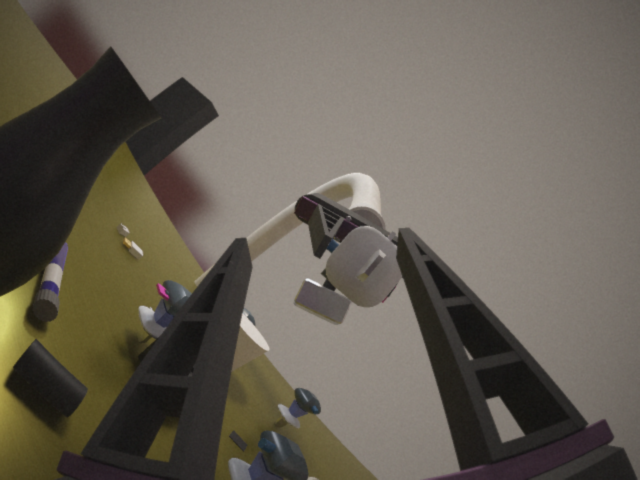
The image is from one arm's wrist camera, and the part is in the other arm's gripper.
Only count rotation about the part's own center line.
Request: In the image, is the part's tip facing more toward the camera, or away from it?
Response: Toward
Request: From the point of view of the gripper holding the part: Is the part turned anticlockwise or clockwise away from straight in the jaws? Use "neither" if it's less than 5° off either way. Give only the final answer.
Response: Anticlockwise
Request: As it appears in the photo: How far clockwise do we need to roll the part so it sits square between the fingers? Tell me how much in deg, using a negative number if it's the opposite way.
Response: -11
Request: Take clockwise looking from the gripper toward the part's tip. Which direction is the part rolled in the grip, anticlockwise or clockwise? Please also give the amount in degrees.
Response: 11° anticlockwise
